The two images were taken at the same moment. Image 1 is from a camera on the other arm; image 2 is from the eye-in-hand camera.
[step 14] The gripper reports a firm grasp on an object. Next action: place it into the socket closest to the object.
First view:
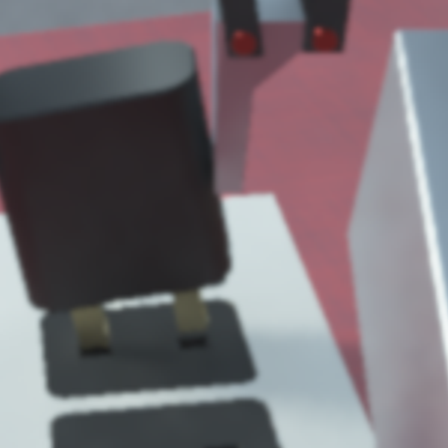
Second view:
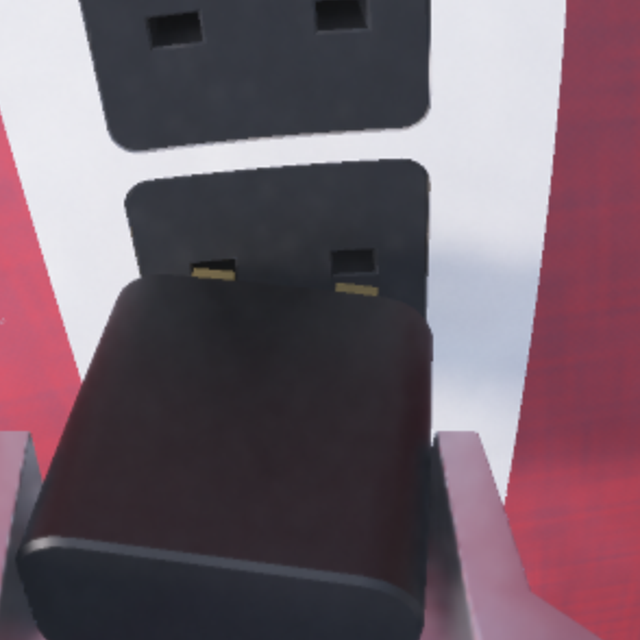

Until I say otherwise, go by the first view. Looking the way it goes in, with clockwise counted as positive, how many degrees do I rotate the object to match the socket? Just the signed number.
-7

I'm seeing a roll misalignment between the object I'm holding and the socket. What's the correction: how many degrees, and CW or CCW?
7° CCW

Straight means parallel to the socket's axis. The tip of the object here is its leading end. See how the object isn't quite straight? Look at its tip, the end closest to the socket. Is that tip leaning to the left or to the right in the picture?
Right

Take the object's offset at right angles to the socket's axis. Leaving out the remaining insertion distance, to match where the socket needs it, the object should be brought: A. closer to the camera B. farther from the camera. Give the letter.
B
